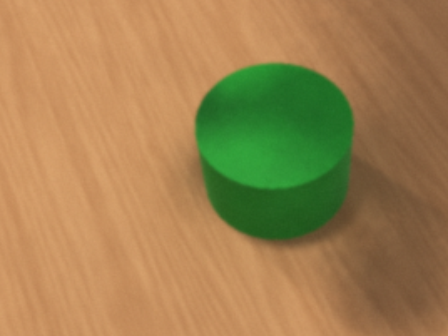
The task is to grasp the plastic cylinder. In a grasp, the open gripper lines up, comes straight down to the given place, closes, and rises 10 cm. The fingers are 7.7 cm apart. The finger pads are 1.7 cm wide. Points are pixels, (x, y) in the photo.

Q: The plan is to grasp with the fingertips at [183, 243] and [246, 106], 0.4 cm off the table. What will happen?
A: It slips out as the fingers close.
